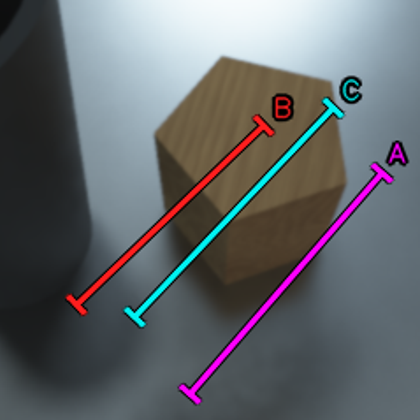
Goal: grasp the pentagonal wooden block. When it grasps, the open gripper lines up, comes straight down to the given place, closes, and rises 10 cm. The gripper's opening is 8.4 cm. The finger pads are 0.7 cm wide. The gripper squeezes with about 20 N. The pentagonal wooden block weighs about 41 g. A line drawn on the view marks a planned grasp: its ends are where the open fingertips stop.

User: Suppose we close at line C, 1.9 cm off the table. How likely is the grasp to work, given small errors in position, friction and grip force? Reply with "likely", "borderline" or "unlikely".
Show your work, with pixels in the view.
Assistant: Open fingertips: (134, 317) and (333, 107)
Way in: clear.
The fingers overlap it by 2.4 cm from their tips.
Width at the pads: 4.7 cm
Once gripped, the pads press on it about 5° from head-on.
Weight: about 41 g
Center of mass: (251, 173), 0.5 cm horizontally from the middle of where it's gripped
The pads can hold that.
Answer: likely
